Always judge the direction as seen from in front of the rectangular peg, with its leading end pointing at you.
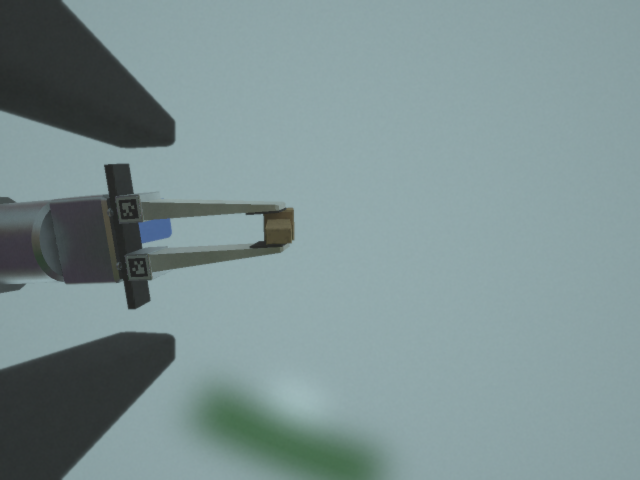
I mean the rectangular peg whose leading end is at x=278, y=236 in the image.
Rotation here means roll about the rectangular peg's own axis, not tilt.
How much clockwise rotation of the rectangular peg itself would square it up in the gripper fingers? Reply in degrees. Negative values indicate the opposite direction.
-5
